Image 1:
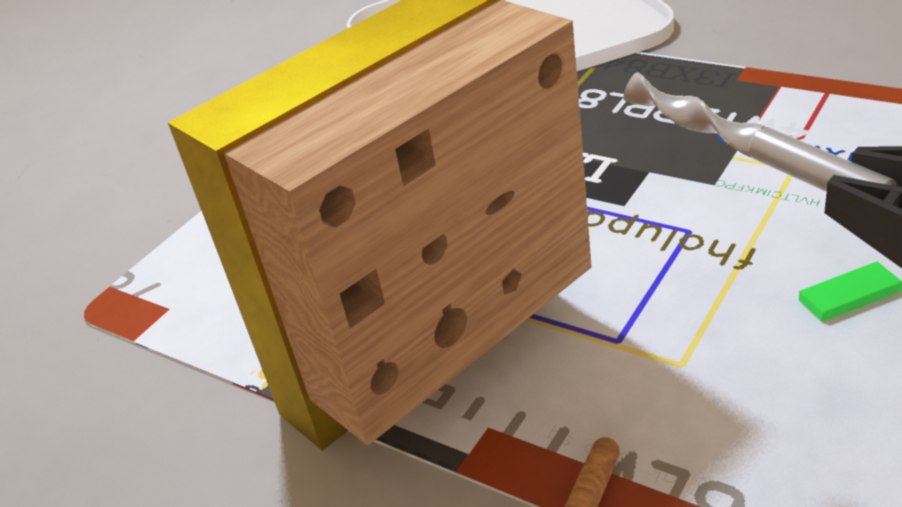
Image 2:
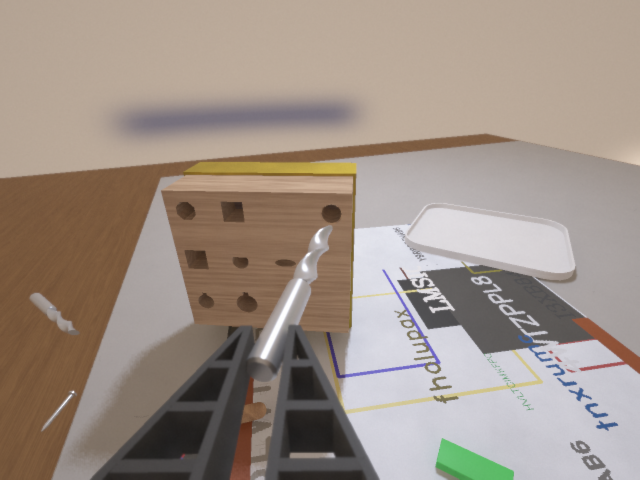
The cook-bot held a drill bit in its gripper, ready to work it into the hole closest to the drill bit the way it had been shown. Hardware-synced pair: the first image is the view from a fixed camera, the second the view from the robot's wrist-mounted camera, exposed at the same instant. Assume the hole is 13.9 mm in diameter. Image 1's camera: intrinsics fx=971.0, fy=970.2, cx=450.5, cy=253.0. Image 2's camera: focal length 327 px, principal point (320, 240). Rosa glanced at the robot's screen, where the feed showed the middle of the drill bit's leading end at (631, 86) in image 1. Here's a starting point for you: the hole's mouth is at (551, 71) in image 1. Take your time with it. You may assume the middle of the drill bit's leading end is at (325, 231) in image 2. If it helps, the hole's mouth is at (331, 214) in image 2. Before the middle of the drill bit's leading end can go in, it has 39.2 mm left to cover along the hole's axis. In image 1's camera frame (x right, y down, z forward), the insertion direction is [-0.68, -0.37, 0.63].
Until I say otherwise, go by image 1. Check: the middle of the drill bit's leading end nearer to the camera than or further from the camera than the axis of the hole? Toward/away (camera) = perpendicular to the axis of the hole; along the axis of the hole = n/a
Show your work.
Image 1: leading end at (631, 86), hole at (551, 71)
Image 2: leading end at (325, 231), hole at (331, 214)
Let g be the gap along the axis, d the offset away from image 1's camera, and s the offset downward in image 1
s ≈ -4.2 mm
In image 1 it looks 28.7 mm out along the axis: 0.79 g + 0.62 d = 28.7
In image 2 it looks -1.1 mm across the axis (right is positive): 0.9 d - 0.44 s = -1.1
Solving: g = 38.9 mm, d = -3.3 mm
Answer: nearer

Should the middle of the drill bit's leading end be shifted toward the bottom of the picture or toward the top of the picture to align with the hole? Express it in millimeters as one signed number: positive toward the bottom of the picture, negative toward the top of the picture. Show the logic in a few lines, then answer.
Leading end at (631, 86), hole at (551, 71)
Gap along the axis ≈ 39.2 mm
Pushed straight in, it lands at (550, 59)
Its miss has a component of 11.1 px toward the top of the picture
Scale that way ≈ 2.64 px/mm
Offset = 11.1 / 2.64 = 4.2 mm
Answer: 4.2

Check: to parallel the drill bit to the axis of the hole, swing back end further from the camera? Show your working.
Leading end at (631, 86)
50 mm back along its center line: (741, 134)
If it were straight, that would be at (752, 126)
The difference has a component of 6.4 px nearer to the camera
At about 1.42 px/mm, that's 6.4 / 1.42 = 4.5 mm
Its back end leans asin(4.5 / 50) = 5° that way, so its leading end points further from the camera
Answer: yes

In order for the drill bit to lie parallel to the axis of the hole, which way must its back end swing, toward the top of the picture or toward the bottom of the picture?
up
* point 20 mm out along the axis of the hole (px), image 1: (591, 85)
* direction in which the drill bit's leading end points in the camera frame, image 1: [-0.59, -0.43, 0.68]
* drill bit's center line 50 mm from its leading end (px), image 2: (303, 279)
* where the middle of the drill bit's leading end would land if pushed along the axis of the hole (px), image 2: (331, 207)

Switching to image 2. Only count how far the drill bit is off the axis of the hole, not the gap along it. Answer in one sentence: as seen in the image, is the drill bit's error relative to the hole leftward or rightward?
Its error is leftward.
